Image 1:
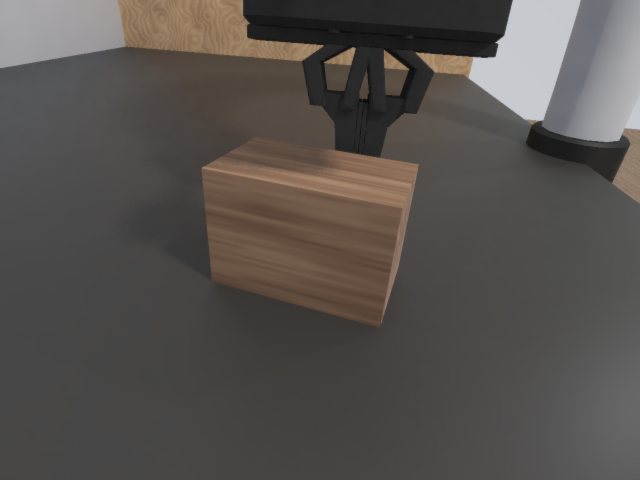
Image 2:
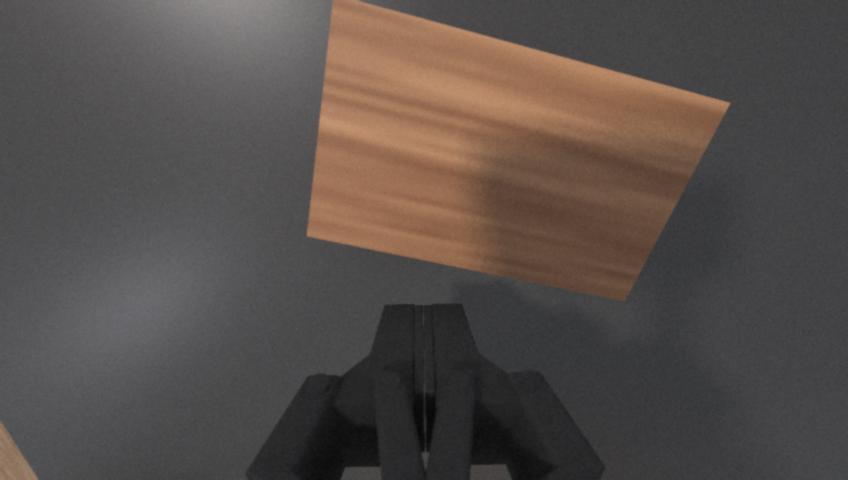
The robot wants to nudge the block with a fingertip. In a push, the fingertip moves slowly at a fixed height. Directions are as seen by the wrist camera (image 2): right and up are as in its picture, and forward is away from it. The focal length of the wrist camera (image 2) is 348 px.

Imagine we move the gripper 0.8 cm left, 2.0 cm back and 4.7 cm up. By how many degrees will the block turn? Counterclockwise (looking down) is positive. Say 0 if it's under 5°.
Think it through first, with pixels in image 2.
The push goes from (423, 333) to (392, 165).
In image 2, it goes mostly up.
The center of mass is at (482, 153). Projected to the push's height, it's at (493, 164).
The push's line passes left of the center of mass.
Pushing up, left of the center of mass, turns it clockwise.
Answer: -29
